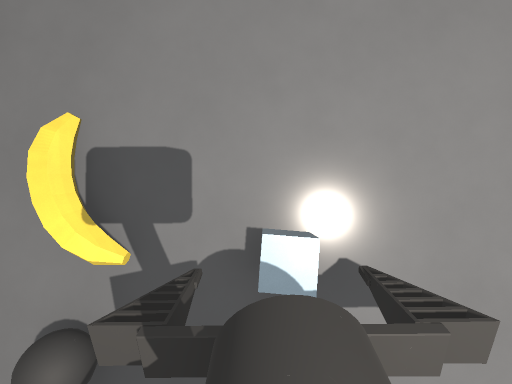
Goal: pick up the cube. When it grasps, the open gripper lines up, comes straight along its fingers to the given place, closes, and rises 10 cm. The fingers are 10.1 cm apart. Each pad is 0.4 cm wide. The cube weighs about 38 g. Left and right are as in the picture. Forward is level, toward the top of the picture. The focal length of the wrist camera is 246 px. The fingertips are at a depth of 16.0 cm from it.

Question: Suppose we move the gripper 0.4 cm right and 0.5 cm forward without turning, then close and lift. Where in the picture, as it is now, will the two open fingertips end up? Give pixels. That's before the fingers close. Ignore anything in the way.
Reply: [208, 263] and [363, 260]

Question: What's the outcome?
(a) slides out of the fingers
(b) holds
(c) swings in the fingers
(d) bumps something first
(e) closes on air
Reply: b

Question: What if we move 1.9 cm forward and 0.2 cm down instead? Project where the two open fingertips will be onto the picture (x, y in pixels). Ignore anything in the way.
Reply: [203, 241] and [356, 238]
